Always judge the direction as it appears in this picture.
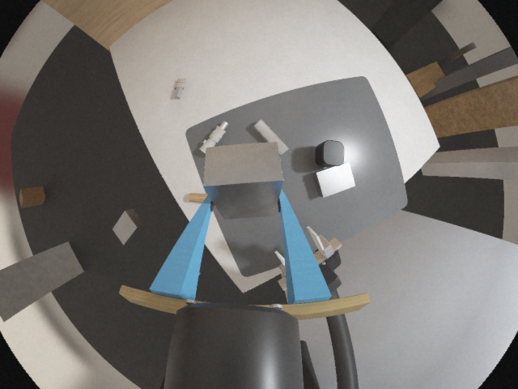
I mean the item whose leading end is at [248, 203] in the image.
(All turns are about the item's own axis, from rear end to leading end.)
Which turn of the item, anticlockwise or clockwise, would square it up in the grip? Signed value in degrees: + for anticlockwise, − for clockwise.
-5
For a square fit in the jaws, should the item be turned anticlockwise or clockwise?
clockwise
